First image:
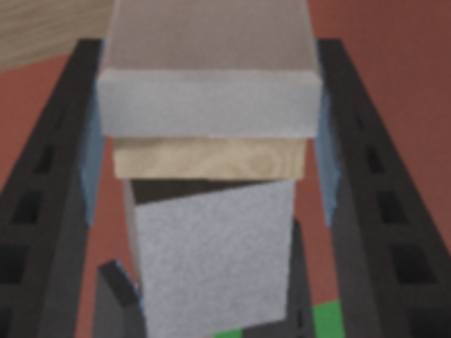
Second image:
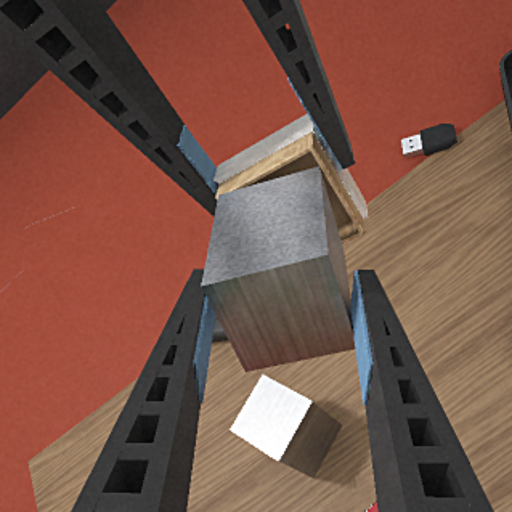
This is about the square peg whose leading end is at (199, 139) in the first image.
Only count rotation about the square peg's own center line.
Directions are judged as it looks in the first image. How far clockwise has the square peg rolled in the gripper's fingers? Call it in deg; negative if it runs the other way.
+17

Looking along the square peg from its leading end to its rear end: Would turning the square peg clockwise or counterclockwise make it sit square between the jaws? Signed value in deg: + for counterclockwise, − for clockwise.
+17

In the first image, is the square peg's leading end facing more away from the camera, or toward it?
Toward

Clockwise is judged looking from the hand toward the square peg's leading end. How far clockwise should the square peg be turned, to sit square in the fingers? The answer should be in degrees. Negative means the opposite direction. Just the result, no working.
+17
